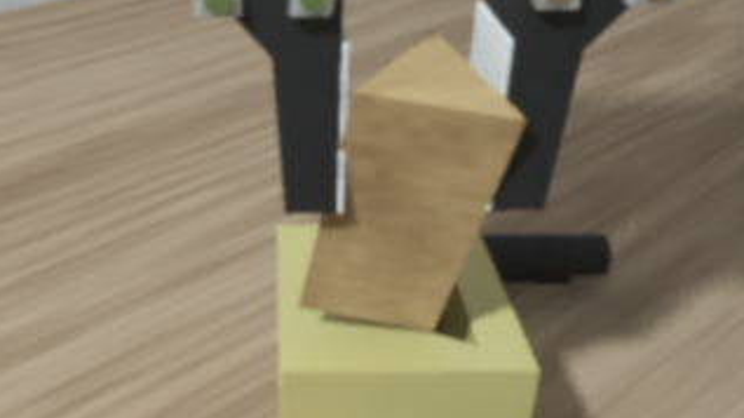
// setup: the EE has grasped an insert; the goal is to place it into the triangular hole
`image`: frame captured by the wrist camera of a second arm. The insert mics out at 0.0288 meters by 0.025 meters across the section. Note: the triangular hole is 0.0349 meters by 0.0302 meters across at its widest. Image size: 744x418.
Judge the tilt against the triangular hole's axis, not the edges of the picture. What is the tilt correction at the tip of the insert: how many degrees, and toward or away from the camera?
12.2° toward the camera

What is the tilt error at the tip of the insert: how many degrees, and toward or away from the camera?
12.2° away from the camera

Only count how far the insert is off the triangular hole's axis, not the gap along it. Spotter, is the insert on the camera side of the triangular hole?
Yes

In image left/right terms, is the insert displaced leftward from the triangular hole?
Yes

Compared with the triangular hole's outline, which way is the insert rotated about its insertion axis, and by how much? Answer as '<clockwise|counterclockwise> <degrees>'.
counterclockwise 25.7

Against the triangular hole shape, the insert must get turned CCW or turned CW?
CW

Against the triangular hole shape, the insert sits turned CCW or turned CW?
CCW

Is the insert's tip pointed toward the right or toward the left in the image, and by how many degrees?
Toward the left, 11.4°

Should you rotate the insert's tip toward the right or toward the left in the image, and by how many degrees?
Toward the right, 11.4°

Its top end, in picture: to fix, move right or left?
left
